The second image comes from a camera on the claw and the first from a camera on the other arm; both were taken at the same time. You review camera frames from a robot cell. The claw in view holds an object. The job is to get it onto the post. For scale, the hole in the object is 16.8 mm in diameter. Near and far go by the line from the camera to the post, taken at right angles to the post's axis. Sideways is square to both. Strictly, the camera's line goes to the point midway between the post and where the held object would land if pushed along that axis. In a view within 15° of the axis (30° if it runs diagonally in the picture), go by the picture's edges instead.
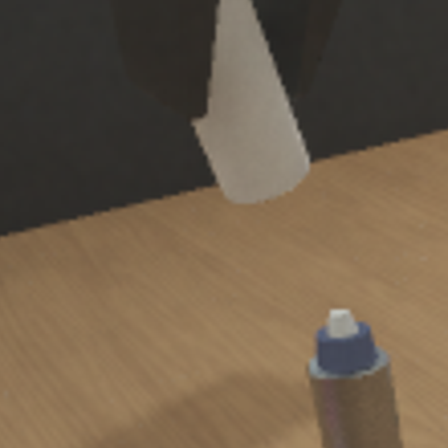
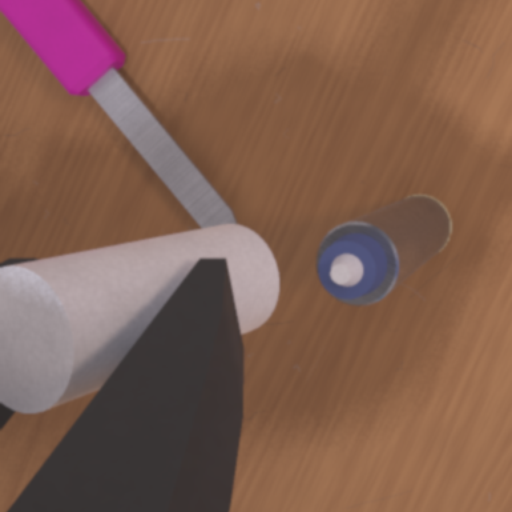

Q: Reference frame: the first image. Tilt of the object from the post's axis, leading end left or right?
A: right

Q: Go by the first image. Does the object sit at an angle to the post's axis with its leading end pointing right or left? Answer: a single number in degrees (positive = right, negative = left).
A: +11

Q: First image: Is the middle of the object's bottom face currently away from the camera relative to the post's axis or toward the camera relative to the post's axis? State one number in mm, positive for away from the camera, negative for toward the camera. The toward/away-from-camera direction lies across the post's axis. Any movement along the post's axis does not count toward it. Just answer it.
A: -3

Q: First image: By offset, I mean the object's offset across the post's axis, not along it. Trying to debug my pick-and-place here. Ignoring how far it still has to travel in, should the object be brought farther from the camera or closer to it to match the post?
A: Farther

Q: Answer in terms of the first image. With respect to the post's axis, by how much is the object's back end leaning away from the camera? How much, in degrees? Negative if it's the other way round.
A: -12

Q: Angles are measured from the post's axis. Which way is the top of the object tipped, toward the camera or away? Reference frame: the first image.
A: toward
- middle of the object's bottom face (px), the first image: (267, 178)
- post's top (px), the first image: (338, 312)
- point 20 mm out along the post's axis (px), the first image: (323, 225)
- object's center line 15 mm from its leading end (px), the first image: (240, 111)
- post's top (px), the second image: (340, 274)
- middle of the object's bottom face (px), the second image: (235, 278)
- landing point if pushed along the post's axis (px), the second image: (300, 249)
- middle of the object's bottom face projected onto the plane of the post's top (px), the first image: (296, 322)
